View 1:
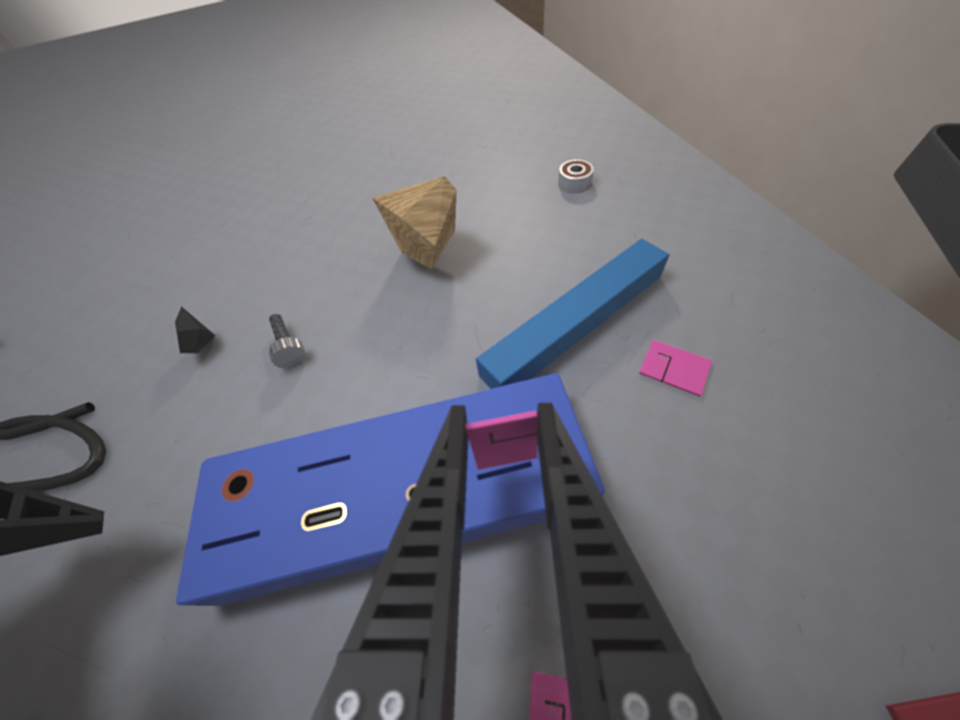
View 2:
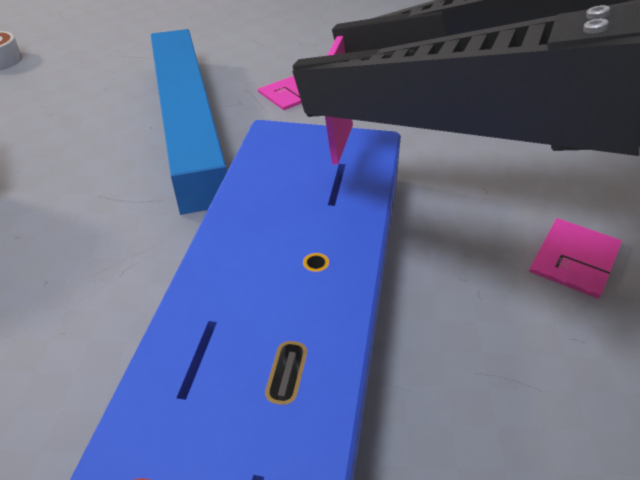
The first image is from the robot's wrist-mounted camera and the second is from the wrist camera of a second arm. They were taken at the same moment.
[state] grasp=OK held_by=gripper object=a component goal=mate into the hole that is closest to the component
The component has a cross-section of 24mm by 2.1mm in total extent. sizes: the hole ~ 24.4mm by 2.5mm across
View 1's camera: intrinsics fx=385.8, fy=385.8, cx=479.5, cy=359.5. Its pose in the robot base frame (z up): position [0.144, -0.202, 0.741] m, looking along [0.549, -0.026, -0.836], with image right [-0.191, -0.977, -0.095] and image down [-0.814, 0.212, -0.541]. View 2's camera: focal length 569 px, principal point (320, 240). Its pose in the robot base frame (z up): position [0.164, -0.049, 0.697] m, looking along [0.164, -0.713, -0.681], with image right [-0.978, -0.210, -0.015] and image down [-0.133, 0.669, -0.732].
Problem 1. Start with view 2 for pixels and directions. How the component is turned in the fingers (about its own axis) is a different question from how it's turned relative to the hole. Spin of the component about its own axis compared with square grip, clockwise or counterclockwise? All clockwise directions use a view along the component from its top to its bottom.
counterclockwise
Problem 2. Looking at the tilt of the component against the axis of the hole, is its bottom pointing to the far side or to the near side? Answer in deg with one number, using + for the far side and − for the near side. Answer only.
-1.3
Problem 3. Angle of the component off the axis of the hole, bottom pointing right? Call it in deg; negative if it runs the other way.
6.9
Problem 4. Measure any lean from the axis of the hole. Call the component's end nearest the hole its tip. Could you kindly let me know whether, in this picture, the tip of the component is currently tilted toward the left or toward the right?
The tip is tilted toward the right.
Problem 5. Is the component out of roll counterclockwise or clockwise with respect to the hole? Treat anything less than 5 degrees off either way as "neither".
neither
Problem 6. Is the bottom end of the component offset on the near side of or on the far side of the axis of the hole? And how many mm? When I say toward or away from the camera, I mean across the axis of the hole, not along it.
far side, 1.1 mm
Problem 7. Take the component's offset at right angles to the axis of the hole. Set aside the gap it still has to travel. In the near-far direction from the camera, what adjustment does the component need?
Move it nearer the camera.
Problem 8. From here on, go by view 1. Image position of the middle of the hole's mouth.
(504, 470)
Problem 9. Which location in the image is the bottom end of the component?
(507, 462)
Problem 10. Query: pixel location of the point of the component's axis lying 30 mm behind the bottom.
(501, 423)
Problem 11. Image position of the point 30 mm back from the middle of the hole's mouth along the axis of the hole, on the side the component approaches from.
(501, 446)
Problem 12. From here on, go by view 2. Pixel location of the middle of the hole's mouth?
(337, 183)
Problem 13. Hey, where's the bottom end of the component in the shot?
(342, 144)
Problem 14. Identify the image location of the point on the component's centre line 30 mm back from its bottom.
(332, 59)
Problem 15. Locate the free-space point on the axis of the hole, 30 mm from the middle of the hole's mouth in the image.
(337, 108)
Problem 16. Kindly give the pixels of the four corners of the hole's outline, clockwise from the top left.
(338, 163), (345, 164), (334, 206), (327, 205)
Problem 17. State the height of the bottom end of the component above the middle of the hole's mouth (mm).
15.8 mm
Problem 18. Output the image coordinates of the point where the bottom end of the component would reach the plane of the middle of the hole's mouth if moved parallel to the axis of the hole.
(342, 182)
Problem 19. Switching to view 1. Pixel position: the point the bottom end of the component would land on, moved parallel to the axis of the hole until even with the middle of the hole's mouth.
(508, 473)
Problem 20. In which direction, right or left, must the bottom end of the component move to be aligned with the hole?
left
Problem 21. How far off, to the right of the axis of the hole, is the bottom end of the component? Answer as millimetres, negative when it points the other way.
1.6
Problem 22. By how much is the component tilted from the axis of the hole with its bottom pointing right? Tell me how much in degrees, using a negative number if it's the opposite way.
0.7
